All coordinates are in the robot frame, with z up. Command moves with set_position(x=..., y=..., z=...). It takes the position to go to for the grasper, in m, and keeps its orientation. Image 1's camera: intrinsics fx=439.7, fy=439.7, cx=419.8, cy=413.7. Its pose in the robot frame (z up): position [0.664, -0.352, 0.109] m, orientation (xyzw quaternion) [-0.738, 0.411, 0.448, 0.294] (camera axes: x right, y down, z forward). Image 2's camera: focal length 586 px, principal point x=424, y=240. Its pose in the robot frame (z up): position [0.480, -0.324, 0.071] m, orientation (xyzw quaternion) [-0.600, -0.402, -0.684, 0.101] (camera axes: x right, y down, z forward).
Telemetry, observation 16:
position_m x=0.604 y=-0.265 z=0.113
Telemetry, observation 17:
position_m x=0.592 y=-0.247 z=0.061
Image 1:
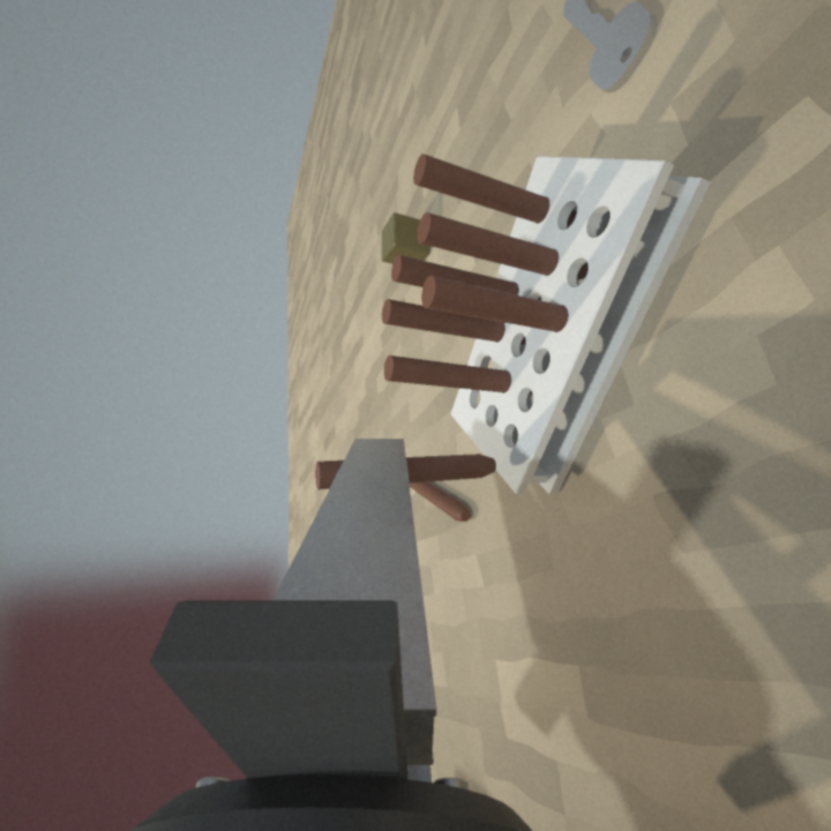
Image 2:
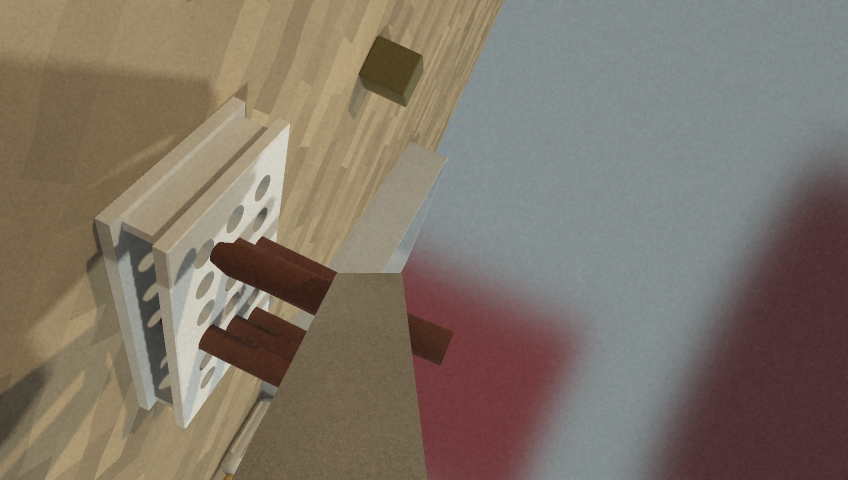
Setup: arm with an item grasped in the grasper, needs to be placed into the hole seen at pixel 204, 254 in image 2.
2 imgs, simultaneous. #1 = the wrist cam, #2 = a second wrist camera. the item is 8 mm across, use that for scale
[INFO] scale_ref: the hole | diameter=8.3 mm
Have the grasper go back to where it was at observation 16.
set_position(x=0.604, y=-0.265, z=0.113)
